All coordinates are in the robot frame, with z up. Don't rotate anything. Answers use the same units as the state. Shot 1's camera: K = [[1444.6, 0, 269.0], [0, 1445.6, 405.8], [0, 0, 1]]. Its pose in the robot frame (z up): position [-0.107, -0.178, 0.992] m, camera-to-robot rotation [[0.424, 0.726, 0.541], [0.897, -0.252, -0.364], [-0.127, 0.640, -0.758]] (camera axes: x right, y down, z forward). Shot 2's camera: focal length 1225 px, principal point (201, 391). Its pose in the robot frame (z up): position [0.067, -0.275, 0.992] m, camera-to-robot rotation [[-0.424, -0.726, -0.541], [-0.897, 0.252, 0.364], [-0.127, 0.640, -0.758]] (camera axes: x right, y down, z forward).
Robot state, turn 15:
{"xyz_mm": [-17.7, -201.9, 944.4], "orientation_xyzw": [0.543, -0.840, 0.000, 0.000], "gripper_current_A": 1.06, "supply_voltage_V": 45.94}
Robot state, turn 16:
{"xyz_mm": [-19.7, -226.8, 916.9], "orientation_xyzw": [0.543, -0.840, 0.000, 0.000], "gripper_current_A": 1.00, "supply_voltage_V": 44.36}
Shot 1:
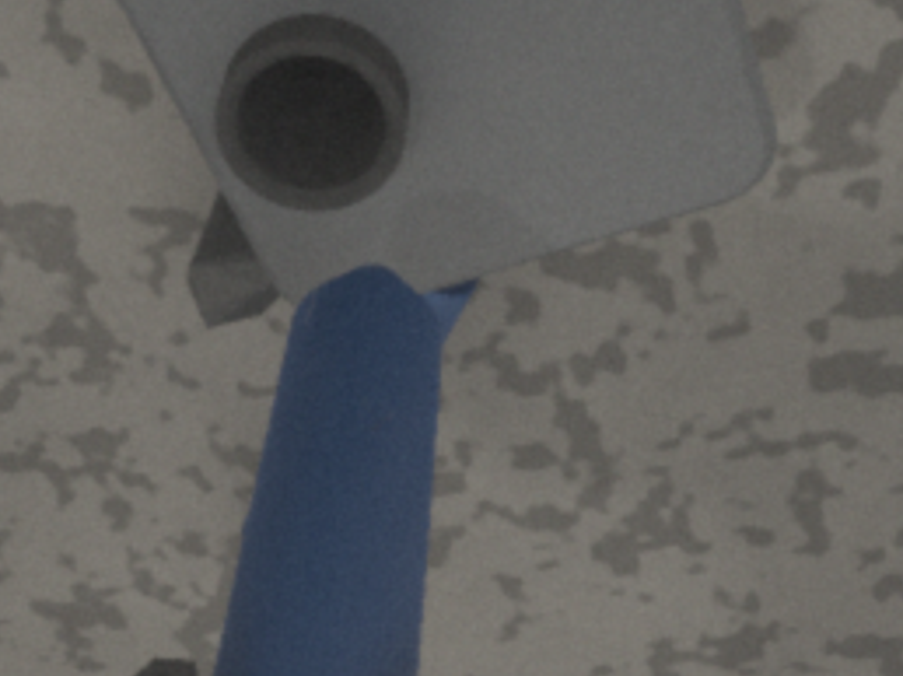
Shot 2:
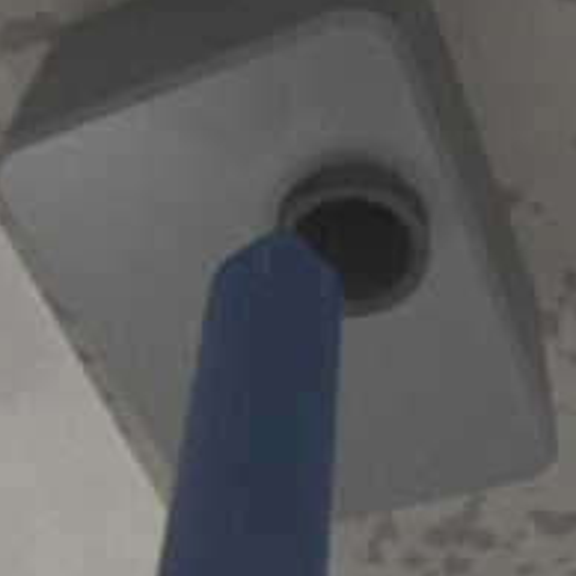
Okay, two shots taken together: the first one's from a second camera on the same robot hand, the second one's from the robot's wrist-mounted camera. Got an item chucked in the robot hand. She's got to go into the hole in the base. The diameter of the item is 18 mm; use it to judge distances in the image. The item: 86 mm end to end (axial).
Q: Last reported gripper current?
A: 1.00 A
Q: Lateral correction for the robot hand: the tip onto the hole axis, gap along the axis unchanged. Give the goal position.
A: [-34.3, -230.9, 916.9]
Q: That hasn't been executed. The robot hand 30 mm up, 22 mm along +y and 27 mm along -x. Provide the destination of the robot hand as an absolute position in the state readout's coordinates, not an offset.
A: [-46.7, -204.8, 946.9]
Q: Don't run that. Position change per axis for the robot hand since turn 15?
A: [-2.0, -24.9, -27.5]
